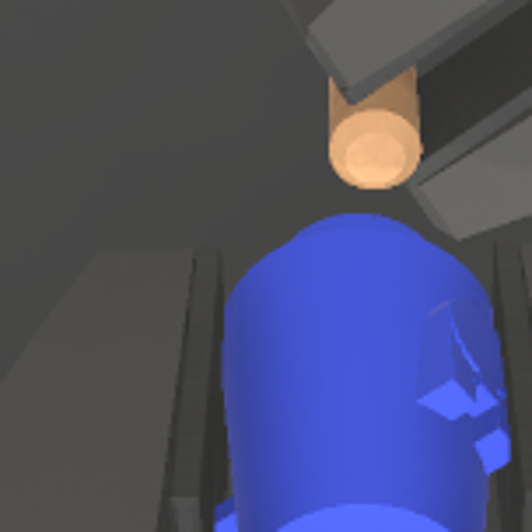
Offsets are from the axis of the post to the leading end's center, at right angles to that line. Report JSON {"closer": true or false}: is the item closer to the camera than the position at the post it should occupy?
{"closer": true}

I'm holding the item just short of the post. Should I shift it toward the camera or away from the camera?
I should shift it away from the camera.

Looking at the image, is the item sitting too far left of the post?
Yes

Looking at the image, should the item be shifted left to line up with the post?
No
